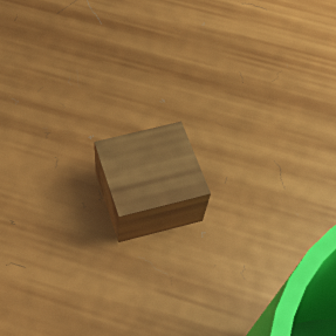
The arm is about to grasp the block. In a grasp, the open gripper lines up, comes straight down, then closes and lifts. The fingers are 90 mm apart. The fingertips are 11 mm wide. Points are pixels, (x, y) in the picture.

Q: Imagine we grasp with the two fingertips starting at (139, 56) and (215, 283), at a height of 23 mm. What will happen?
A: The fingers miss it, and close on air.
